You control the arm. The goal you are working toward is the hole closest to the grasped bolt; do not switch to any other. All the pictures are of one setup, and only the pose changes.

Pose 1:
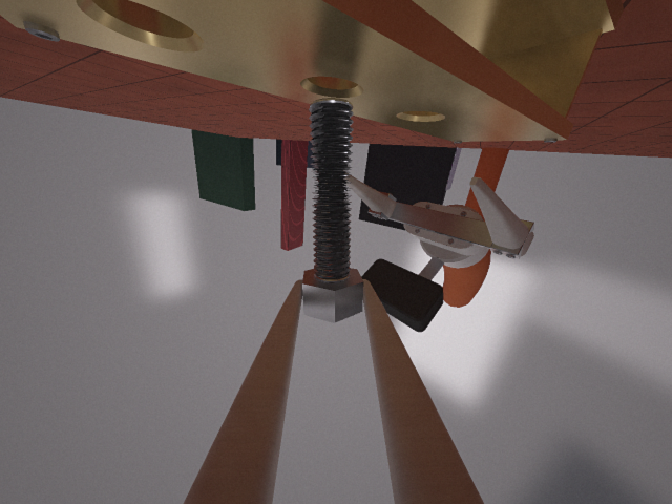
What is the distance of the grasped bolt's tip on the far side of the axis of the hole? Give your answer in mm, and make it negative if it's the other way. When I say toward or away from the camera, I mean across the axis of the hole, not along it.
2.1
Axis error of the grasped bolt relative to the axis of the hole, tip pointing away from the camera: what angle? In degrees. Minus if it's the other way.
5
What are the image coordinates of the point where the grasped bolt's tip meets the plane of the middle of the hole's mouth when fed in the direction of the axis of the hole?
[332, 90]
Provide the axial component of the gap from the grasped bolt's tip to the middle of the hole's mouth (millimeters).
4.5

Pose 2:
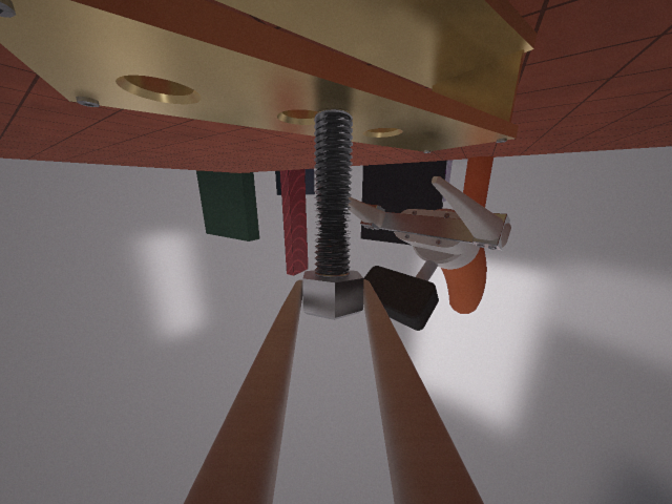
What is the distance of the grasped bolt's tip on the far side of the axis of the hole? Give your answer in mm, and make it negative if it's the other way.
-6.5
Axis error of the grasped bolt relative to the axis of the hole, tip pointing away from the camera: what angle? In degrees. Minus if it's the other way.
9
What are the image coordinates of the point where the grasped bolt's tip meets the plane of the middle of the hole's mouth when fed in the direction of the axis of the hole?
[333, 113]
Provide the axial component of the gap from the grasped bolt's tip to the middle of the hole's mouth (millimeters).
1.3

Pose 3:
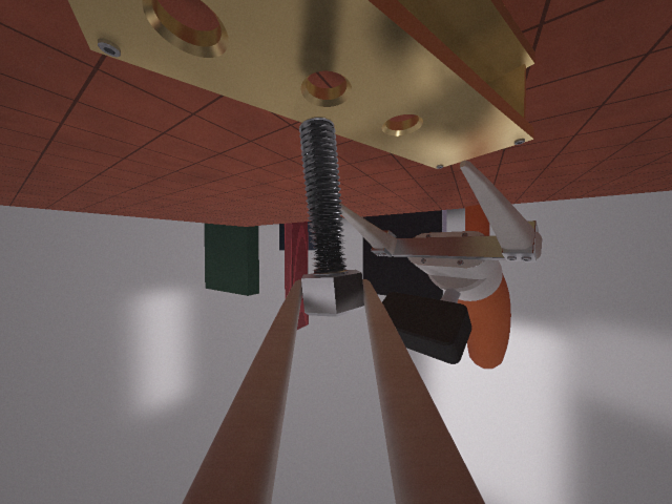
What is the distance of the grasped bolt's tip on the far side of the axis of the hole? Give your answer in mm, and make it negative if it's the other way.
4.4
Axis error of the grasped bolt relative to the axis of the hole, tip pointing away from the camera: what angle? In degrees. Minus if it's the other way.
1
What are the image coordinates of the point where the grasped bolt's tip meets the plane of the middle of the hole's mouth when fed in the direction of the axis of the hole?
[316, 97]
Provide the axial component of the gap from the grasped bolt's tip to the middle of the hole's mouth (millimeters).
12.4

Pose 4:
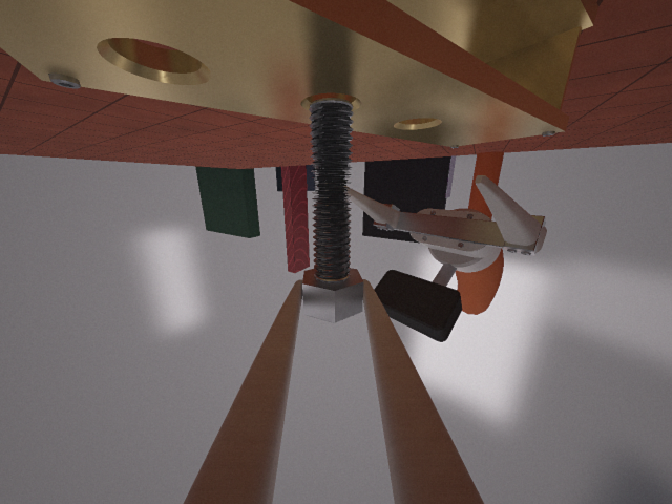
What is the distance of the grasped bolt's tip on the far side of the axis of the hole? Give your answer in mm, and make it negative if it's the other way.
0.0
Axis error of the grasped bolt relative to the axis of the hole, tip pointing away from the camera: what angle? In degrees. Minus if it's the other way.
0
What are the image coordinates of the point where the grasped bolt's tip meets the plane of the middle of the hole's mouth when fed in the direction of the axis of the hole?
[331, 104]
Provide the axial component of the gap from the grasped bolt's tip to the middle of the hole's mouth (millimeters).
0.2
